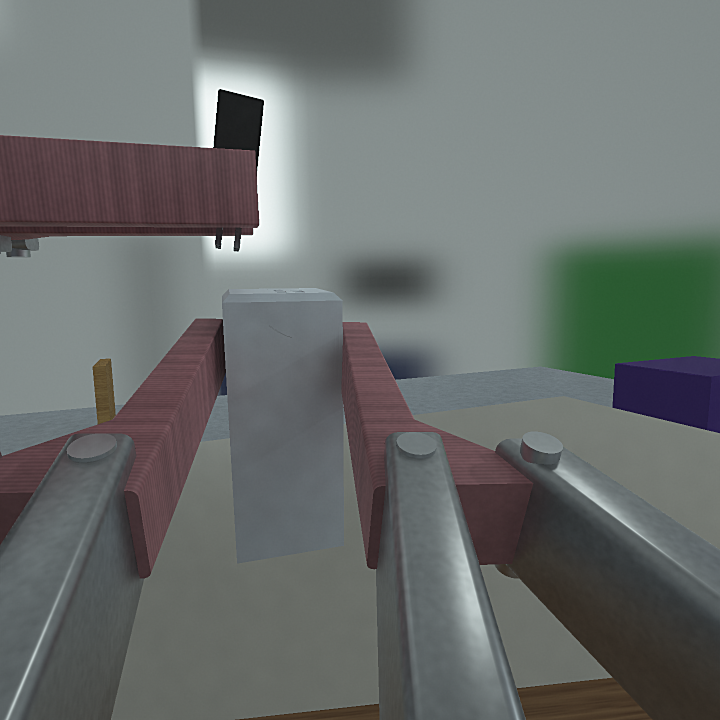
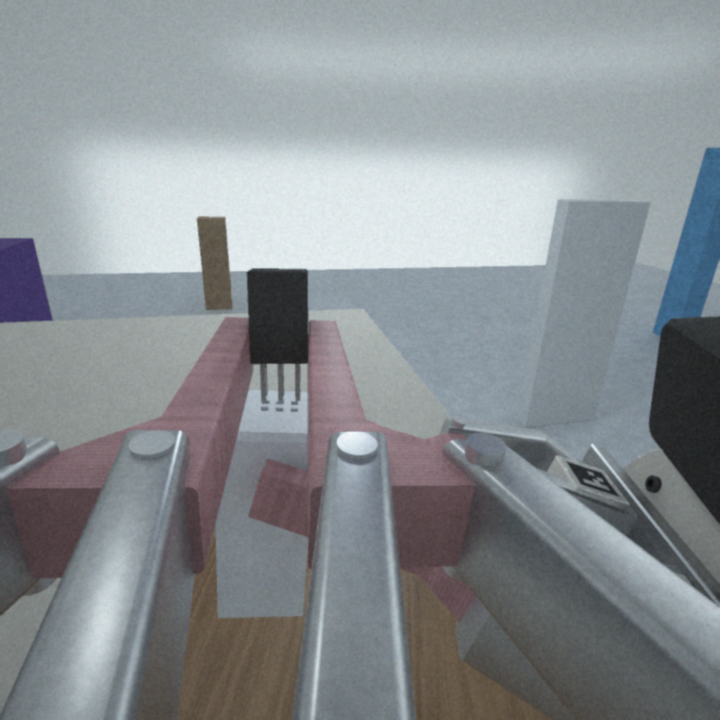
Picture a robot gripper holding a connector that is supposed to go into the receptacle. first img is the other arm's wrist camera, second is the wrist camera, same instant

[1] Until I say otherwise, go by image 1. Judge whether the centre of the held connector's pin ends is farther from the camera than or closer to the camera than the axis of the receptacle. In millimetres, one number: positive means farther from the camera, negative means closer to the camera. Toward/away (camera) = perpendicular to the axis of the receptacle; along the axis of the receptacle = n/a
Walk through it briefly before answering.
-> Image 1: tip at [227, 248], receptacle at [289, 291]
Image 2: tip at [281, 397], receptacle at [279, 405]
Let g be the gap along the axis, d the offset away from image 1's camera, and s the offset to the right in image 1
s ≈ -11.9 mm
In image 1 it looks 8.4 mm out along the axis: 1.0 g + 0.05 d = 8.4
In image 2 it looks 0.3 mm across the axis (right is positive): -0.99 d + 0.1 s = 0.3
Solving: g = 8.5 mm, d = -1.5 mm
So: -1.5
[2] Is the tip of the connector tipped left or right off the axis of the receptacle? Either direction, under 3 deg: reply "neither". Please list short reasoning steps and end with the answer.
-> Tip at [227, 248]
20 mm back along its center line: [237, 143]
If it were straight, that would be at [221, 139]
The difference has a component of 15.3 px right
At about 5.45 px/mm, that's 15.3 / 5.45 = 2.8 mm
Its back end leans asin(2.8 / 20) = 8° that way, so its tip points left
So: Left
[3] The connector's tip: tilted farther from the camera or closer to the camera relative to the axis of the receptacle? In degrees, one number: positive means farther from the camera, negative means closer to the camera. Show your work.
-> Tip at [227, 248]
20 mm back along its center line: [237, 143]
If it were straight, that would be at [221, 139]
The difference has a component of 1.9 px farther from the camera
At about 1.38 px/mm, that's 1.9 / 1.38 = 1.4 mm
Its back end leans asin(1.4 / 20) = 4° that way, so its tip points closer to the camera
So: -4
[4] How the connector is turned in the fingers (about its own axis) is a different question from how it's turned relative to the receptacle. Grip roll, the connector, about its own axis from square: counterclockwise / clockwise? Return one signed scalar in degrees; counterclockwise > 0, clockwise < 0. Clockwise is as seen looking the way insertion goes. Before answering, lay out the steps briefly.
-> Across its tip, its midline runs from [215, 246] to [239, 250]
Square in the fingers, that would run from [215, 246] to [239, 250]
So it's rolled about 0°
So: 0
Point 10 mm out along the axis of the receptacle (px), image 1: [287, 241]
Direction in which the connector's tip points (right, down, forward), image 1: [-0.12, 0.99, 0.10]
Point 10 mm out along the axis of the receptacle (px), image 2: [281, 368]
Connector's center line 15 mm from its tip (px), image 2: [279, 328]
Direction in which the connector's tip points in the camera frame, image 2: [-0.02, 0.97, 0.26]
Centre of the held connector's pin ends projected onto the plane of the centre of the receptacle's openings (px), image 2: [280, 432]
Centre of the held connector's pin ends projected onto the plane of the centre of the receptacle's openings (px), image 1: [229, 292]
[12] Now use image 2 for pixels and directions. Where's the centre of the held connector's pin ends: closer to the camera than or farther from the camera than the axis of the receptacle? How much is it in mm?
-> 12.0 mm closer
